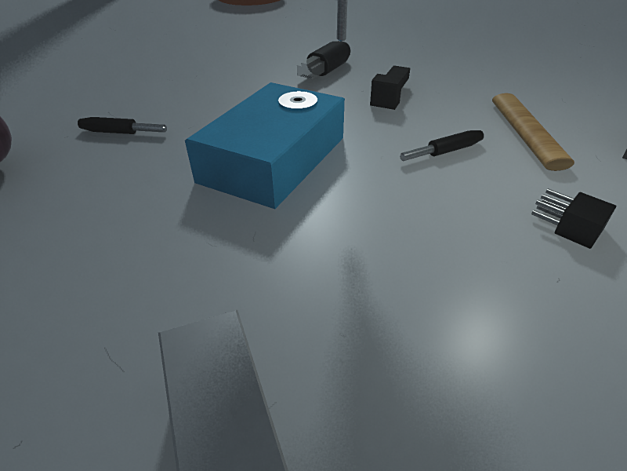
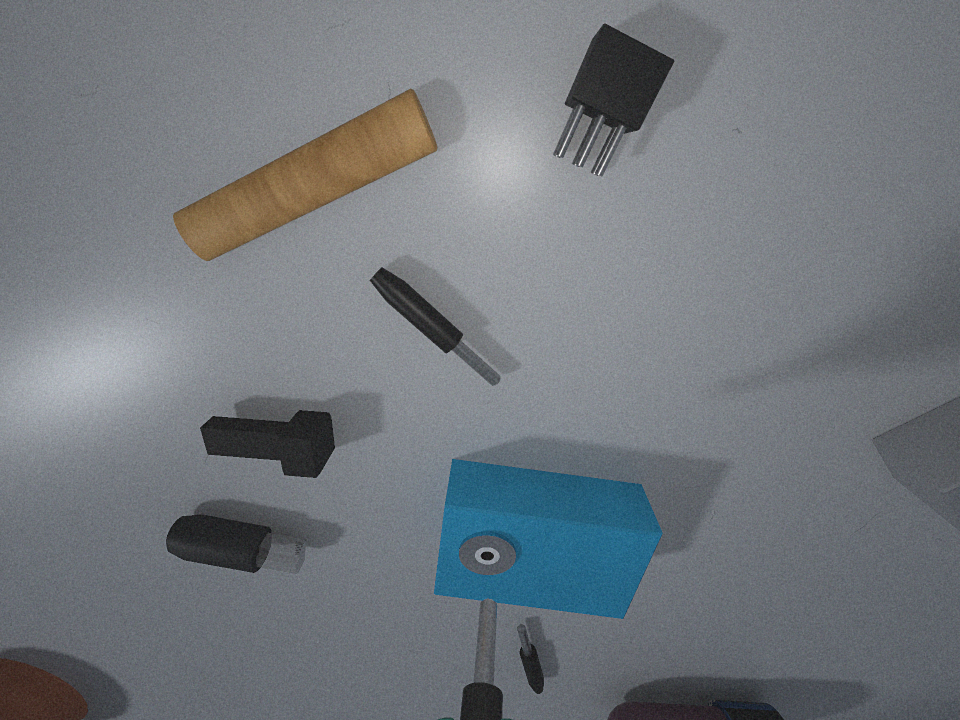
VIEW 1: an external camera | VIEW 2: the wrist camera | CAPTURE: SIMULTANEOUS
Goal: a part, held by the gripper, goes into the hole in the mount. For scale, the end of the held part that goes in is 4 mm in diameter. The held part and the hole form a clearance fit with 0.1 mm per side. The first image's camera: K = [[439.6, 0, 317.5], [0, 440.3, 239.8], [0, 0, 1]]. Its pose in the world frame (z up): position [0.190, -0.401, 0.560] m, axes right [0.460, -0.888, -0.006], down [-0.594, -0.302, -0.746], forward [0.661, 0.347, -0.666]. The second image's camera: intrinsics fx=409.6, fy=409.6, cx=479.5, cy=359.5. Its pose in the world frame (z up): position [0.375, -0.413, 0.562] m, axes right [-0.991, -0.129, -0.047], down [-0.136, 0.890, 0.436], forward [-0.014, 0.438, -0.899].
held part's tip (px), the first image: (341, 40)
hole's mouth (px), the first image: (297, 99)
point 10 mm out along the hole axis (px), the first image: (297, 78)
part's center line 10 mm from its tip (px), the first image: (342, 13)
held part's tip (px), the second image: (488, 602)
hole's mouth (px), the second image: (487, 555)
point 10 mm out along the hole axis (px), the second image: (486, 585)
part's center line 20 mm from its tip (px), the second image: (482, 705)
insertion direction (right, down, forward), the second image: [0.05, -0.44, 0.90]
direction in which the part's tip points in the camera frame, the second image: [0.08, -0.44, 0.89]
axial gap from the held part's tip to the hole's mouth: 29.2 mm
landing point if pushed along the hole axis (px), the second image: (491, 506)
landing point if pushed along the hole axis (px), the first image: (339, 106)
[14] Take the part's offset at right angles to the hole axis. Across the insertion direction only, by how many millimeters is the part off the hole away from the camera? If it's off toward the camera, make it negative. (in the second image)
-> -21.0 mm
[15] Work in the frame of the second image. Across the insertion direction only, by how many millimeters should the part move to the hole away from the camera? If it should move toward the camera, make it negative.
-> +21.0 mm
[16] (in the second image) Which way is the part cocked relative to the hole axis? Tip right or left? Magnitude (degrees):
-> right, 2.1°
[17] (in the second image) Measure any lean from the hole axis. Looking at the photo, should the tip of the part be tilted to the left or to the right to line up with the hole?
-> To the left.
